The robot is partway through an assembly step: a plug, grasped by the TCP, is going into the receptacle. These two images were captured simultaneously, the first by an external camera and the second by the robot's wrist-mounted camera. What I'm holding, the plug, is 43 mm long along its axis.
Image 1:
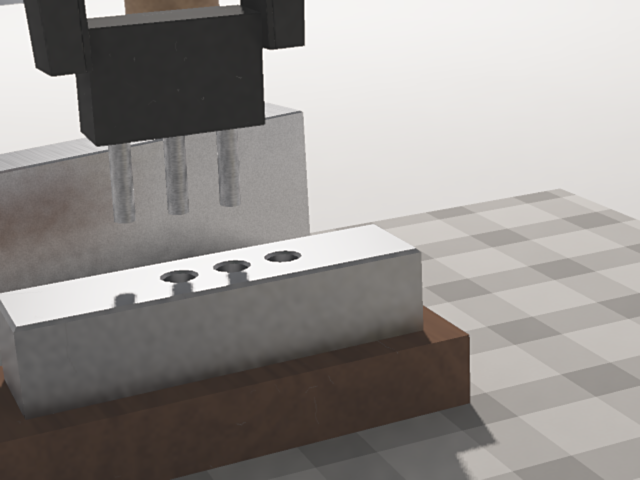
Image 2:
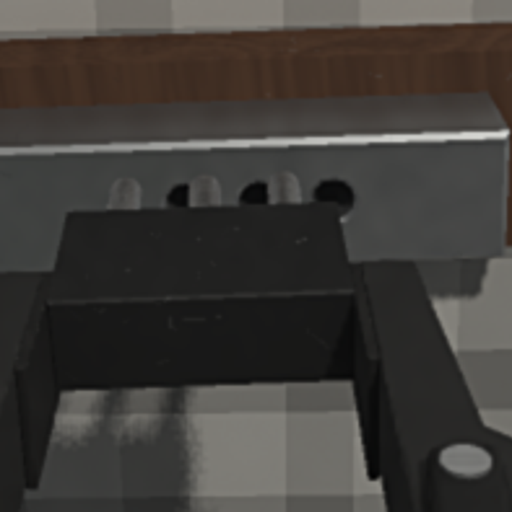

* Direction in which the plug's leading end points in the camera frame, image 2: [-0.01, -0.37, 0.93]
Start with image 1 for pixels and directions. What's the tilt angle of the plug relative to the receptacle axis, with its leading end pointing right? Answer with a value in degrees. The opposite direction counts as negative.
-1
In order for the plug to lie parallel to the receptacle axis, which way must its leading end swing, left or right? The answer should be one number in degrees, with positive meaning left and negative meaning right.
-1
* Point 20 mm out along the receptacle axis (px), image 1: (225, 177)
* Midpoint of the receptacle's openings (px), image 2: (259, 203)
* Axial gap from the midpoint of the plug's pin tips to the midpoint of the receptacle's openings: 11.7 mm
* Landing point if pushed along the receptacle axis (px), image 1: (183, 262)
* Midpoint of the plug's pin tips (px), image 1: (178, 211)
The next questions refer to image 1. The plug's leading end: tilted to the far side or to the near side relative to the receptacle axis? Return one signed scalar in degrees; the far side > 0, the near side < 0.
2
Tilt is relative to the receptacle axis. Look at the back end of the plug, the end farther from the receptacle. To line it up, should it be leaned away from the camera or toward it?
Away
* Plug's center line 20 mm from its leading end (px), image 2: (203, 252)
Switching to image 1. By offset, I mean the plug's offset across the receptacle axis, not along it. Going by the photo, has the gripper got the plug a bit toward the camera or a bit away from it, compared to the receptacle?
A bit away from the camera, 5.2 mm.
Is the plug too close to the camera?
No.
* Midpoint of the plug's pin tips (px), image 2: (204, 188)
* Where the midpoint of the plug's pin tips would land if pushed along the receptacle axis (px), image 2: (206, 159)
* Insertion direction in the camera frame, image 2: [0.01, -0.33, 0.95]
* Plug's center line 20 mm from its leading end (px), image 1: (173, 122)
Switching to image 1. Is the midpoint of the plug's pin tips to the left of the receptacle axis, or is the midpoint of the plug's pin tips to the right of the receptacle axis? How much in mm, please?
10.5 mm left
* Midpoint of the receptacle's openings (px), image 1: (231, 266)
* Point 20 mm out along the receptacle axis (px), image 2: (262, 259)
